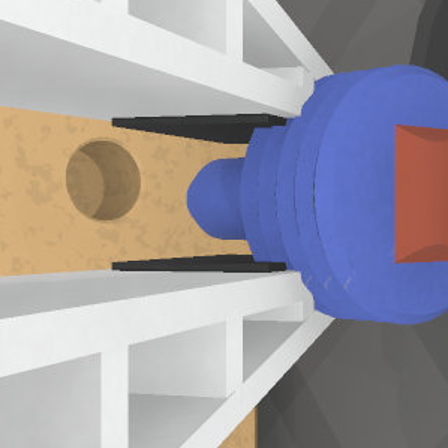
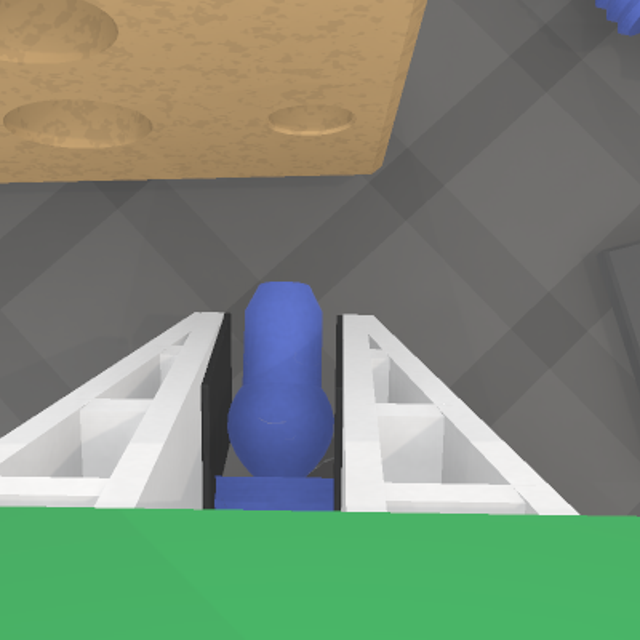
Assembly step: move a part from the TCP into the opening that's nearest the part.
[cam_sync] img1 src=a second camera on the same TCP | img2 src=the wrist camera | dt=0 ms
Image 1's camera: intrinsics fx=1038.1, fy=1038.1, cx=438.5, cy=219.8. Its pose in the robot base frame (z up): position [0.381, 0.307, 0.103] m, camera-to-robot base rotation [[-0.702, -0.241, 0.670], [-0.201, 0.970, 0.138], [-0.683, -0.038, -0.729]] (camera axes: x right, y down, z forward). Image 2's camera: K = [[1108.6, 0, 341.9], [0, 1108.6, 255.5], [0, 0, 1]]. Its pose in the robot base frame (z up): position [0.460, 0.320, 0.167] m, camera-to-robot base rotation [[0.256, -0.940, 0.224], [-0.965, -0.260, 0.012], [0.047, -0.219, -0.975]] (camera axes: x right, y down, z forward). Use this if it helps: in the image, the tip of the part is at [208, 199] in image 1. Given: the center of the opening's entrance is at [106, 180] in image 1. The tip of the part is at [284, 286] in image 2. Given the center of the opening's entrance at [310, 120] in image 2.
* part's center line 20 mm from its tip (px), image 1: [316, 197]
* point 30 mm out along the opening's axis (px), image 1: [240, 159]
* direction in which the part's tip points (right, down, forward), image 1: [-0.74, 0.00, 0.68]
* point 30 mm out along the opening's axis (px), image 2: [318, 354]
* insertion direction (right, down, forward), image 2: [-0.04, -0.98, 0.22]
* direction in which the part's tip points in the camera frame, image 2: [0.02, -0.98, 0.21]
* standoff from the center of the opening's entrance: 21.1 mm
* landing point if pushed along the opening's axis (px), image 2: [280, 125]
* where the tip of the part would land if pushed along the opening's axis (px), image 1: [118, 210]
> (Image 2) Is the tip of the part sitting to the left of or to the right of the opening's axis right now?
left
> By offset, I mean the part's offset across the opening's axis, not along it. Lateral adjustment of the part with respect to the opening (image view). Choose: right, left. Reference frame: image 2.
Right
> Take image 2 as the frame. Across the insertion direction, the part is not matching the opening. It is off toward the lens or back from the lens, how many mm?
Back from the lens, 1.7 mm.
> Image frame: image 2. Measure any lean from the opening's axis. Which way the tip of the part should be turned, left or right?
It should be turned to the left.
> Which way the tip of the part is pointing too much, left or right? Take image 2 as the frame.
It points too much to the right.
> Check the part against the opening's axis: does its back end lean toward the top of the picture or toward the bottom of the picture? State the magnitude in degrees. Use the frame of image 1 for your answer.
3 degrees down
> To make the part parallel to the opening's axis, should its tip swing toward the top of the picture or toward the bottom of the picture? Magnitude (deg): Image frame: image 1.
3 degrees down
